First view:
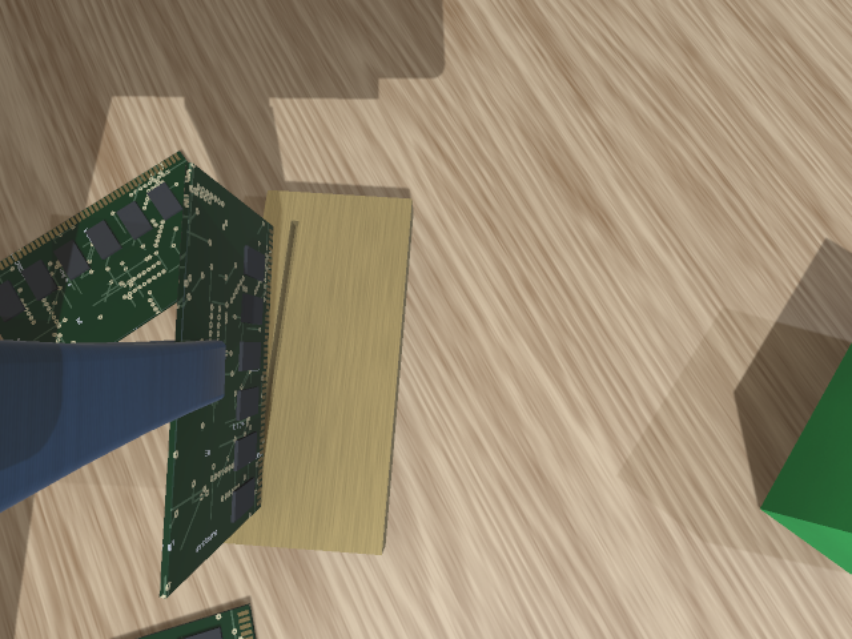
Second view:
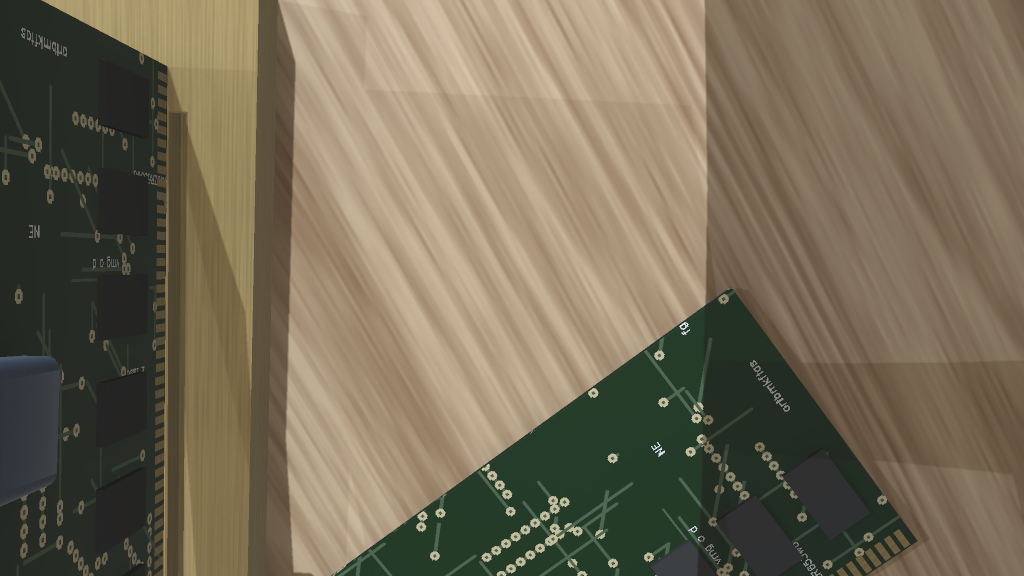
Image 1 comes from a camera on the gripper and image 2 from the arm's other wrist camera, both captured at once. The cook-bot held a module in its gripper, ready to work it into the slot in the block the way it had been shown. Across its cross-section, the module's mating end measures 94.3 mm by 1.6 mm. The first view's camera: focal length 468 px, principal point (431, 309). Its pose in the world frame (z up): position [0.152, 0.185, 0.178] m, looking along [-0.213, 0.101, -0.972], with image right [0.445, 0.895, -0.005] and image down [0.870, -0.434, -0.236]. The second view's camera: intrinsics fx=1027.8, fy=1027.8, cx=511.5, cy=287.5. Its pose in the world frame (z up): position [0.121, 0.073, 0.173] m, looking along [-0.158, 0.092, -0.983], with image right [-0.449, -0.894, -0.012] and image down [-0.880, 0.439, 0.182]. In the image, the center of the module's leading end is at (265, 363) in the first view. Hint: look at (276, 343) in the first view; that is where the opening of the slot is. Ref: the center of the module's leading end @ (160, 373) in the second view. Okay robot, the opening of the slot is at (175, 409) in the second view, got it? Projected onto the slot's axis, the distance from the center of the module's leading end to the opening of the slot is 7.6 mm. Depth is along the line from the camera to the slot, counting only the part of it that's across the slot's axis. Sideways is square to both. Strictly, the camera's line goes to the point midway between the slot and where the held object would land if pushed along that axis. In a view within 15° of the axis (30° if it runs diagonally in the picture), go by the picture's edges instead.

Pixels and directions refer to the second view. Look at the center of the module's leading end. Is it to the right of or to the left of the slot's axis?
Right
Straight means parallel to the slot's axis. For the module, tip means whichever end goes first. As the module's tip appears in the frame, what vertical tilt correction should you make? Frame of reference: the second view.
Tip tilted up
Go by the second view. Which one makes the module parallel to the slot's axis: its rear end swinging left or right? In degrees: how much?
Right, 1 degree
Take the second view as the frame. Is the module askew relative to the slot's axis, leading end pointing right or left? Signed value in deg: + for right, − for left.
+1
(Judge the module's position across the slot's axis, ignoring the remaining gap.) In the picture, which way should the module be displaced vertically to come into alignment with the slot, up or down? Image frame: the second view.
Down
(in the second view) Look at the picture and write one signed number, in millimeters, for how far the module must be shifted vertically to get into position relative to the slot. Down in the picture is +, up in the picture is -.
+8.1 mm
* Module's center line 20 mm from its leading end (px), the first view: (242, 365)
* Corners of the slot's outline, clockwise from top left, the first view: (290, 223), (297, 223), (260, 479), (252, 479)
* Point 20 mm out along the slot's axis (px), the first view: (255, 332)
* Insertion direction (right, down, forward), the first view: [0.00, 0.24, 0.97]
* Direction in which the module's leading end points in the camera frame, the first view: [-0.01, 0.08, 1.00]
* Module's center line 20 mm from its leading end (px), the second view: (105, 389)
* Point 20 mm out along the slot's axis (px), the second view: (129, 450)
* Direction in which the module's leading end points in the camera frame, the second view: [0.03, -0.02, 1.00]
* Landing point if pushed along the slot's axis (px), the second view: (176, 360)
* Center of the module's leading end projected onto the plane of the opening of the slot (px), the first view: (272, 365)
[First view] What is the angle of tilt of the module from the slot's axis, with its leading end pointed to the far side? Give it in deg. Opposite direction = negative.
+4
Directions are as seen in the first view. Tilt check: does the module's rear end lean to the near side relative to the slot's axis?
Yes
